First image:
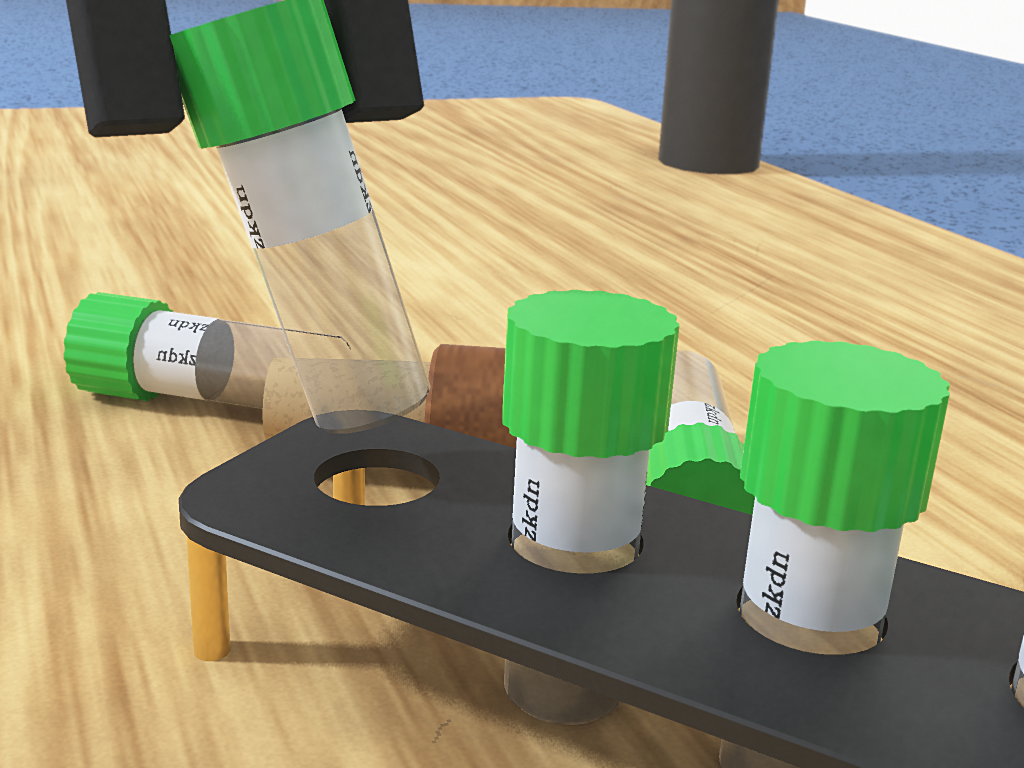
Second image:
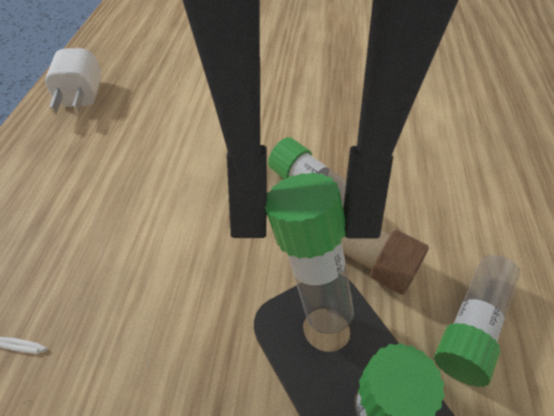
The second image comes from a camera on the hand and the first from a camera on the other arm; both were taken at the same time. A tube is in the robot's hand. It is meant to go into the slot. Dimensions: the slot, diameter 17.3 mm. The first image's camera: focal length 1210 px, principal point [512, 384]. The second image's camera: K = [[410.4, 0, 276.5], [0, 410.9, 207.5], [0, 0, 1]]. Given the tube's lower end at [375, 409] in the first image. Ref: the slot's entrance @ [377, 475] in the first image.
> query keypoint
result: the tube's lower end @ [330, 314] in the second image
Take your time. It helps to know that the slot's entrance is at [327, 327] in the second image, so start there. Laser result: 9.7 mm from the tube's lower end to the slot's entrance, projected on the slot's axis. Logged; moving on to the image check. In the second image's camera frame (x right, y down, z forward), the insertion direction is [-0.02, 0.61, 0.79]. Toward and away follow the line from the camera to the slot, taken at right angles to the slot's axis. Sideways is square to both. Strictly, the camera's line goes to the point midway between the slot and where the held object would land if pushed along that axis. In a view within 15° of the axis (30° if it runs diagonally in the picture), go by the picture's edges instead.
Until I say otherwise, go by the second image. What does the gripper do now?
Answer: Swing the tube's rear end 18° right and 7° closer to the camera, pivoting on its tip. Move the tube 0.8 mm closer to the camera. Then push it straight in.
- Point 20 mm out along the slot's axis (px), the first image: [378, 340]
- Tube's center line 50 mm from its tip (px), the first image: [250, 42]
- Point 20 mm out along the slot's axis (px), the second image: [334, 304]
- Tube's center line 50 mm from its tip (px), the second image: [303, 205]
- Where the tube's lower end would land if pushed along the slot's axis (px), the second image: [327, 325]
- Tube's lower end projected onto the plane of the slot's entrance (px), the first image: [374, 473]
